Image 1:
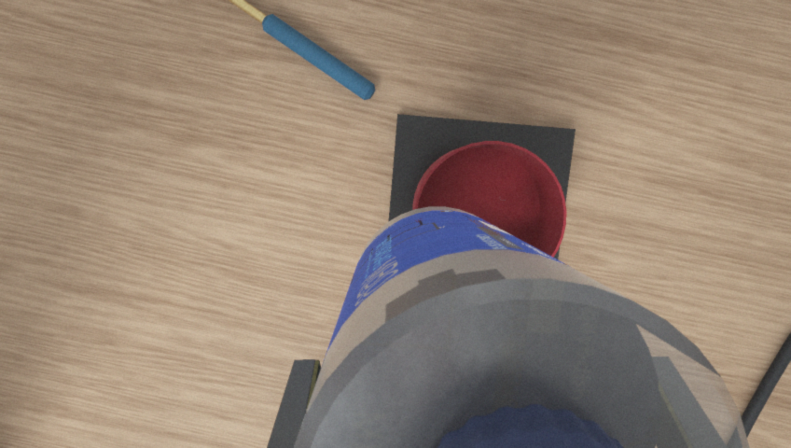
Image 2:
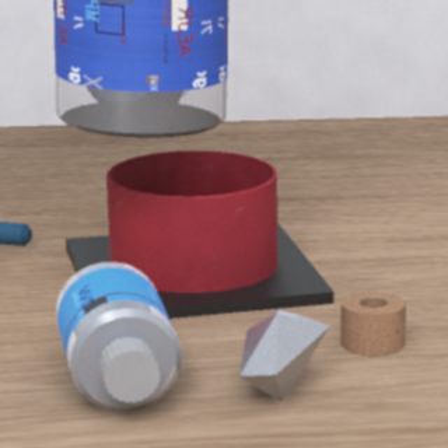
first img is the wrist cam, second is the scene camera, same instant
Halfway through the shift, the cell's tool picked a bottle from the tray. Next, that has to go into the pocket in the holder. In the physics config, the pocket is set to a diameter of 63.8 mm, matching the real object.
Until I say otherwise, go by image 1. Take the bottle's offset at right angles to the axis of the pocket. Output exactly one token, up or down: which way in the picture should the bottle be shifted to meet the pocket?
up

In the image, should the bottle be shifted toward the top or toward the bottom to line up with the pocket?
Toward the top

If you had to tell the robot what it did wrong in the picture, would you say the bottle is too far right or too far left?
I'd say it's too far left.

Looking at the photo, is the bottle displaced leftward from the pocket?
Yes

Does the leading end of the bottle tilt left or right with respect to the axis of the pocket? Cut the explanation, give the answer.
left
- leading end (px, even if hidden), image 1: (435, 287)
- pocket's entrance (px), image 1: (489, 218)
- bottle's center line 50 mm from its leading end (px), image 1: (454, 337)
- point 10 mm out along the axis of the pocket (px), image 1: (494, 221)
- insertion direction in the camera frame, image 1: [0.03, -0.13, 0.99]
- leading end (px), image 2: (141, 118)
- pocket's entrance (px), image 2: (192, 172)
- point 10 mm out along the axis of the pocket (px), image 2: (191, 147)
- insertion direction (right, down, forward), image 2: [-0.03, 0.93, 0.37]
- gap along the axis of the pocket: 29.4 mm
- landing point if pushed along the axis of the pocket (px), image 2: (144, 195)
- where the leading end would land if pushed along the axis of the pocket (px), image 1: (431, 270)

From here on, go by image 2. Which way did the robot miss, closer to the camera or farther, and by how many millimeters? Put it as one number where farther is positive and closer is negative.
-28.9 mm
